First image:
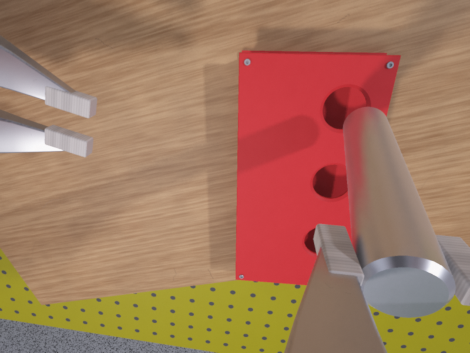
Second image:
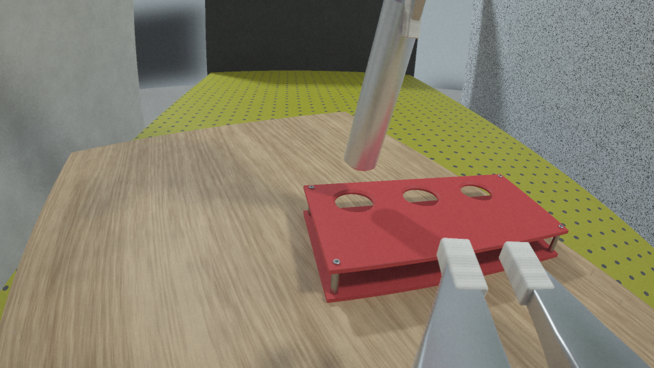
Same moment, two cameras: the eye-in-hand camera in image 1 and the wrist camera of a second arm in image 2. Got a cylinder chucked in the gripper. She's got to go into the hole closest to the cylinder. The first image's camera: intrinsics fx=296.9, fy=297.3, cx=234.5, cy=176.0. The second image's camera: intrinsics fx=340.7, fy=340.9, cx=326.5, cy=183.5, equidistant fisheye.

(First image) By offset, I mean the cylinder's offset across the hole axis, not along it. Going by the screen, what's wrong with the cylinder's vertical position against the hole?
It's low

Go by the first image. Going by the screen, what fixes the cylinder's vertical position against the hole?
Bring it higher

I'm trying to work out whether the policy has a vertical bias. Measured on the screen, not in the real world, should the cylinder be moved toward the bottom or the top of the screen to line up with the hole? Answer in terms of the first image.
Top

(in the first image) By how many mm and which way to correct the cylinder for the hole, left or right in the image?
5.2 mm left

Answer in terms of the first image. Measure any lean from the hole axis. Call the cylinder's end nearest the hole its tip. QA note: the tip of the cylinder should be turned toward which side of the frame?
Left

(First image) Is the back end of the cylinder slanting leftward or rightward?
It slants leftward.

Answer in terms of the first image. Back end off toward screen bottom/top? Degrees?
Toward screen bottom, 6.8°
